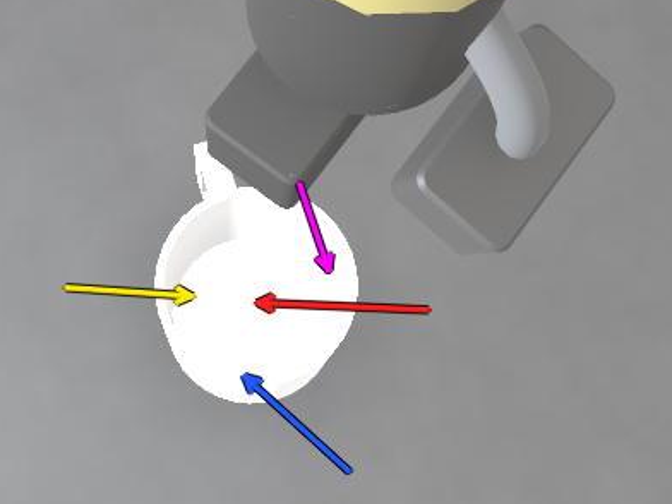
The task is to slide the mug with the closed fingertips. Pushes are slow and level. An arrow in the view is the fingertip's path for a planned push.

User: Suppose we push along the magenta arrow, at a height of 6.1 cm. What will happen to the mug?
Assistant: It slides, and turns clockwise by about 35° (seen from above).
